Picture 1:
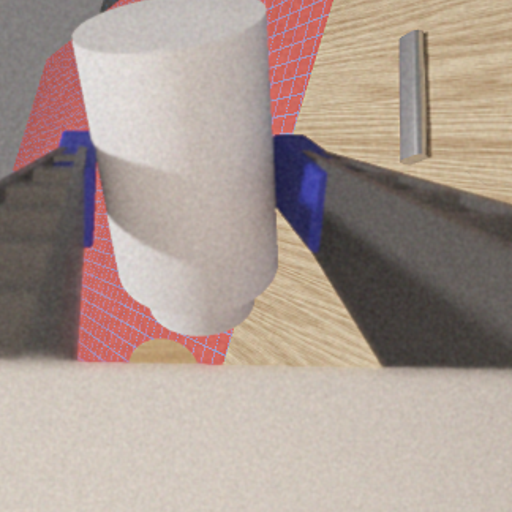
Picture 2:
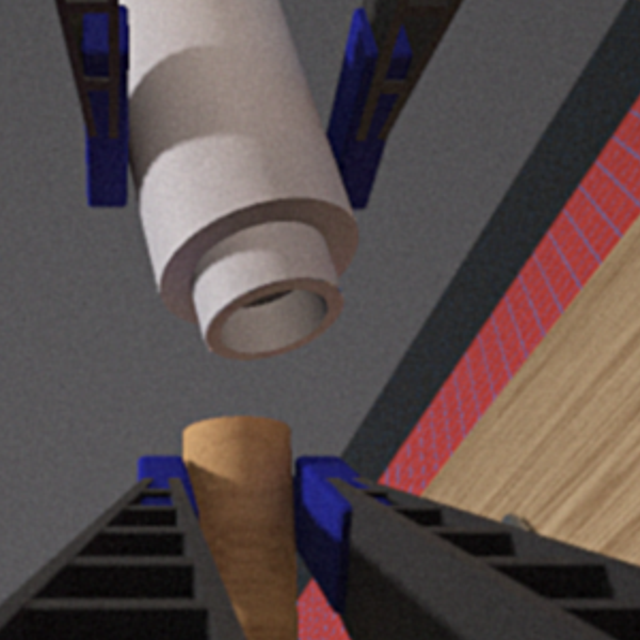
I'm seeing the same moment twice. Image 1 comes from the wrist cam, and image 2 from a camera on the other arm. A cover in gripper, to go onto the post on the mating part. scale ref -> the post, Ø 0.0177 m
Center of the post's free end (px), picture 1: (163, 367)
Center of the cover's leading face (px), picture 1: (201, 299)
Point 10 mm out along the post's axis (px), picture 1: (166, 342)
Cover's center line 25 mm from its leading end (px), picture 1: (190, 211)
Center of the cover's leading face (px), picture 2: (273, 323)
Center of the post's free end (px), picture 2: (236, 432)
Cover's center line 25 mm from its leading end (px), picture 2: (240, 208)
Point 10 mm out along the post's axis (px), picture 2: (235, 375)
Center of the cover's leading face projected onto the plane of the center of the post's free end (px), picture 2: (278, 440)
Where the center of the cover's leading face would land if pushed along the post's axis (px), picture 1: (192, 353)

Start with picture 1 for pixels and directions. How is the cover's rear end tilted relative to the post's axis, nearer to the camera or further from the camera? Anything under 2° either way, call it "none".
Further

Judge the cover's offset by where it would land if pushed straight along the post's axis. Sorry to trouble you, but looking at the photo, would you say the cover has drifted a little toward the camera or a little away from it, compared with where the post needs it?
away

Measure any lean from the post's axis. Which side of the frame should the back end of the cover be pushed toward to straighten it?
Right

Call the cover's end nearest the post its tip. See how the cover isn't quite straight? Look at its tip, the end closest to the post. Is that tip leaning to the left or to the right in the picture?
Right

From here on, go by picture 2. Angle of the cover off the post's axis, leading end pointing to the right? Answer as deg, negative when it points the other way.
12
